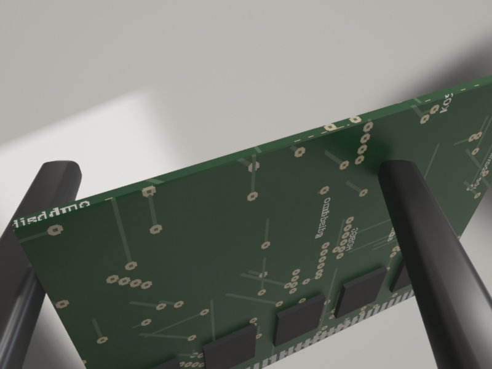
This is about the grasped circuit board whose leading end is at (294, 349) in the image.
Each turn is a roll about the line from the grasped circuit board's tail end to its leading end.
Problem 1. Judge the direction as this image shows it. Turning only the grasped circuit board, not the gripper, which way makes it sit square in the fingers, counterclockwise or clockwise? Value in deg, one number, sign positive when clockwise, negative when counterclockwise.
25
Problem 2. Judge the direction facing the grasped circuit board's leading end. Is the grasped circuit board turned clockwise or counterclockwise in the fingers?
clockwise
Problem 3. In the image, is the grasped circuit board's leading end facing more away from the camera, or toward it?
away
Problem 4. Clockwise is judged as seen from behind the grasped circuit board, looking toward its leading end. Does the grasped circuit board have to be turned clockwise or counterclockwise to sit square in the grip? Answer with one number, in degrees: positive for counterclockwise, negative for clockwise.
-25
